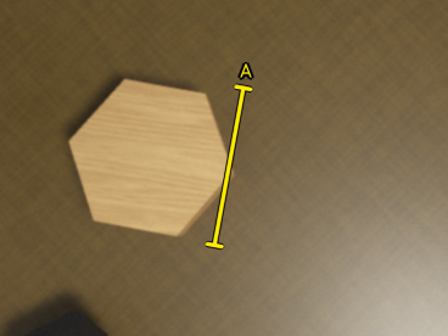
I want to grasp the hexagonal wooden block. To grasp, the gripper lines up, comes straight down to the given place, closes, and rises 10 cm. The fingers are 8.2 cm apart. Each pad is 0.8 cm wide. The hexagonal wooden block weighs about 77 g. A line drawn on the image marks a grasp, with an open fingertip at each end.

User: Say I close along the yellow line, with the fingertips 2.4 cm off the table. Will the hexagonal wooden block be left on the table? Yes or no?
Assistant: Yes
